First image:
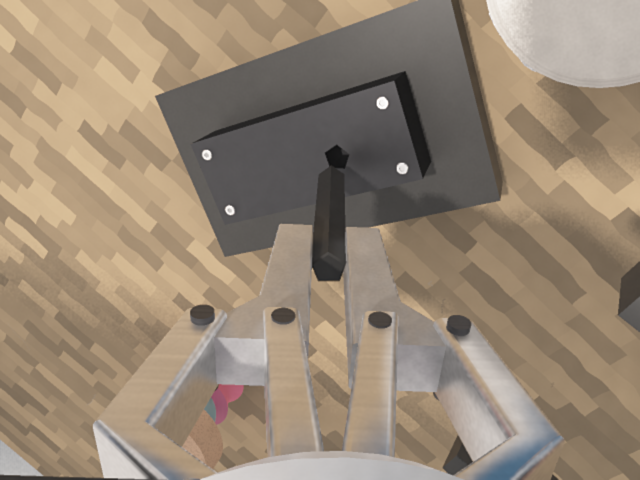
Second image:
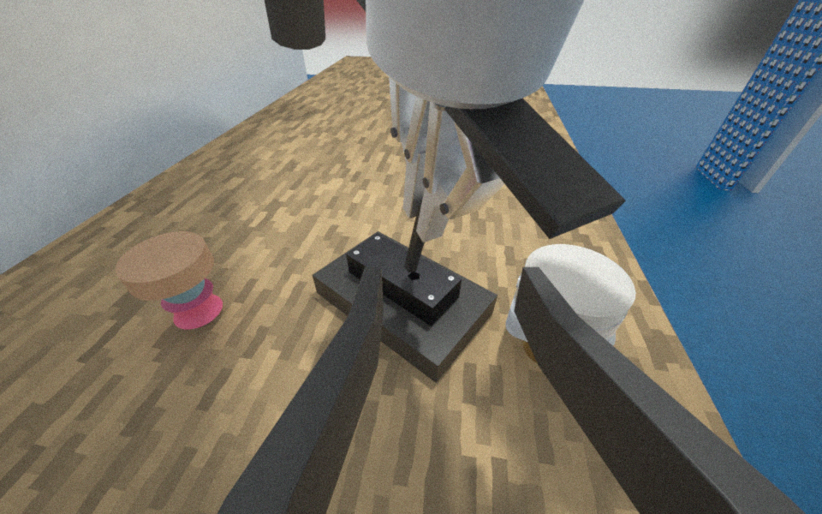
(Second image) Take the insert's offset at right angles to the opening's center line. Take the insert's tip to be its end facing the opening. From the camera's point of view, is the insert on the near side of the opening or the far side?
The near side.
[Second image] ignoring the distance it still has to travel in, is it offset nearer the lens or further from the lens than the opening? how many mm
nearer the lens, 2.9 mm
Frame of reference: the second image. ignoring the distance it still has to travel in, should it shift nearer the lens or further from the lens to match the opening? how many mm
further from the lens, 2.9 mm
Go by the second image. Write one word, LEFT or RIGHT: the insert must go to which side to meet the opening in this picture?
RIGHT
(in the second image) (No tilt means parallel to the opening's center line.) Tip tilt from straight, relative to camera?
15° away from the camera.
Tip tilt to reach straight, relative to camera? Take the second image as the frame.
15° toward the camera.
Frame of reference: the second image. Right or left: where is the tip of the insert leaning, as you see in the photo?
left
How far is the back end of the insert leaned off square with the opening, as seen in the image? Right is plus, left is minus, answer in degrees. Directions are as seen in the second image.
8°
